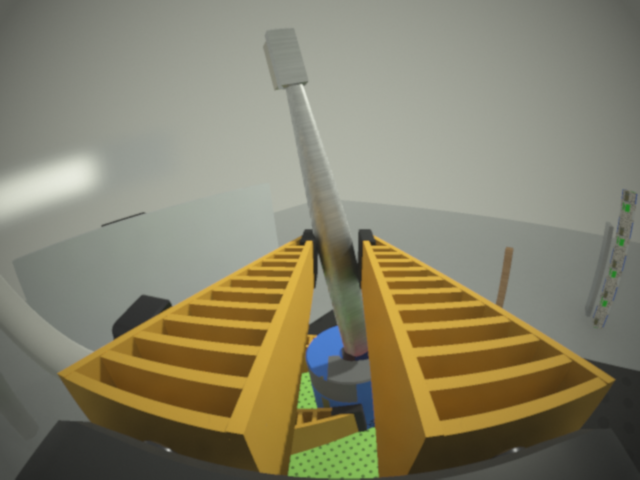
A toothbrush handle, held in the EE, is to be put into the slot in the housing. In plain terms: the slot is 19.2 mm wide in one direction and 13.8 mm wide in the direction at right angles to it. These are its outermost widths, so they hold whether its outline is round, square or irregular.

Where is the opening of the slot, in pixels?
(357, 351)

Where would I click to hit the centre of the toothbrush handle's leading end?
(360, 350)

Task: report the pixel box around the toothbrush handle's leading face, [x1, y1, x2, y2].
[351, 345, 368, 356]

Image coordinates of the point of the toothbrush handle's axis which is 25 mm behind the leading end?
(350, 310)

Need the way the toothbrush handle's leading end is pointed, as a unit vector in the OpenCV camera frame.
[0.24, 0.92, 0.30]

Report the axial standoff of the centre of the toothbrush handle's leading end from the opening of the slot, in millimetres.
5.6

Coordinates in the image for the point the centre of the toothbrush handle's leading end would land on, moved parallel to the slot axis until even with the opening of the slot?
(360, 358)

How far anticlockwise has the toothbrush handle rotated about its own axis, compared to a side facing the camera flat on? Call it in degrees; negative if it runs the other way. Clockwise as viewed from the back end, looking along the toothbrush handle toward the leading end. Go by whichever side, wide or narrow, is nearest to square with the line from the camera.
+21.4

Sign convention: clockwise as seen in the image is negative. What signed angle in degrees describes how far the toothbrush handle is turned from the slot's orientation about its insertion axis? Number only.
26.6

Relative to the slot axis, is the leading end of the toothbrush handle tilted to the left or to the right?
right

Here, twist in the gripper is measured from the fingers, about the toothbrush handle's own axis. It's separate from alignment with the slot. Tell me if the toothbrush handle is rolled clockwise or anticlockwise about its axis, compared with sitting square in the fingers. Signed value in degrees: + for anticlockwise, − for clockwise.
+26.5

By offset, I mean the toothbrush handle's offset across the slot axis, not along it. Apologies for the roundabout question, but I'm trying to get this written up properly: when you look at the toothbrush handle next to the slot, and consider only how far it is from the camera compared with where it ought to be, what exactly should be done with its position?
Move it farther from the camera

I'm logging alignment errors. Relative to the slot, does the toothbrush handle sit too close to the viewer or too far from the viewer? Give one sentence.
It sits too close to the viewer.
